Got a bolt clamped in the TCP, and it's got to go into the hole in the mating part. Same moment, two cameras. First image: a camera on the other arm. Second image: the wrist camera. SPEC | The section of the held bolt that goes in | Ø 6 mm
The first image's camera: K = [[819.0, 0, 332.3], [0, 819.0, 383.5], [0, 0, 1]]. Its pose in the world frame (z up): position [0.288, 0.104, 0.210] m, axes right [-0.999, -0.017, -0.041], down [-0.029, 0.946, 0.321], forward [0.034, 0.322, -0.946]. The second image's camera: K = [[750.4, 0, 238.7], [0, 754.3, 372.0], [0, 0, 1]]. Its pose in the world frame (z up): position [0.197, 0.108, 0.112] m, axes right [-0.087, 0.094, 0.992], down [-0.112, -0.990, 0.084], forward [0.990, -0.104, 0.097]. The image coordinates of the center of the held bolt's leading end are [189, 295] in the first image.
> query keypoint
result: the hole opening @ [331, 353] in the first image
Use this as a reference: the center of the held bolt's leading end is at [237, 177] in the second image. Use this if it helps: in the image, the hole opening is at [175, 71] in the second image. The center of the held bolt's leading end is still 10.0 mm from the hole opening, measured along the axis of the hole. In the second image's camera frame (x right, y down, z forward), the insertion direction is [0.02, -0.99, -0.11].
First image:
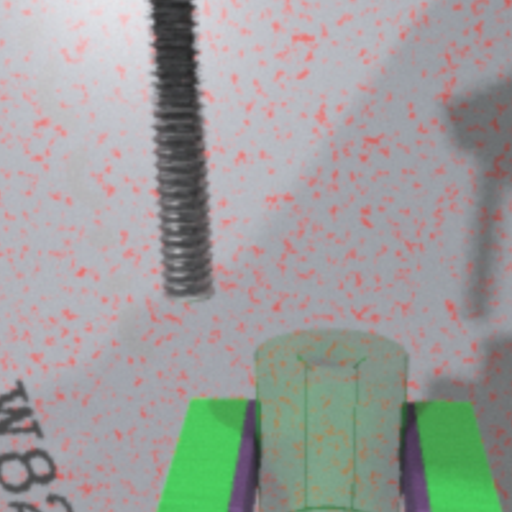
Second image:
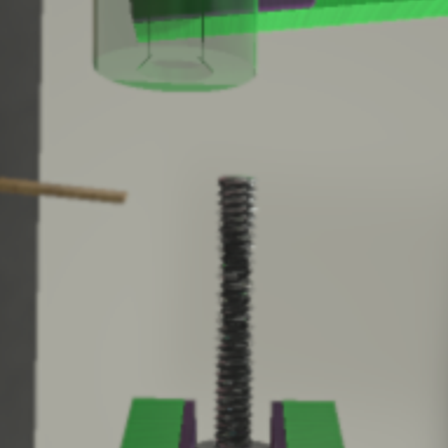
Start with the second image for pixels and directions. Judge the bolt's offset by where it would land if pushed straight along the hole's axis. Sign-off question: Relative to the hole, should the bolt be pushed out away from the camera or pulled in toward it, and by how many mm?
In toward the camera, 16.2 mm

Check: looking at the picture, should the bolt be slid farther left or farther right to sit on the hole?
Farther left
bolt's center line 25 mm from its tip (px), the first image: [175, 56]
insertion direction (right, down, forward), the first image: [-0.01, 0.92, 0.39]
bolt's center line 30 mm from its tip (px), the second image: [233, 385]
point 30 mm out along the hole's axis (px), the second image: [173, 321]
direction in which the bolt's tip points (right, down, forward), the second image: [0.02, -0.99, -0.11]
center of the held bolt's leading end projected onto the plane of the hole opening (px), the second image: [238, 105]
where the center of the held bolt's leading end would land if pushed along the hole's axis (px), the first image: [193, 377]

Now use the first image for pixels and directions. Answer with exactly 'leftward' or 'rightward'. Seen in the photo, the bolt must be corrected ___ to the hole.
rightward

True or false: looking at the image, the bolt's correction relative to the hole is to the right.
True
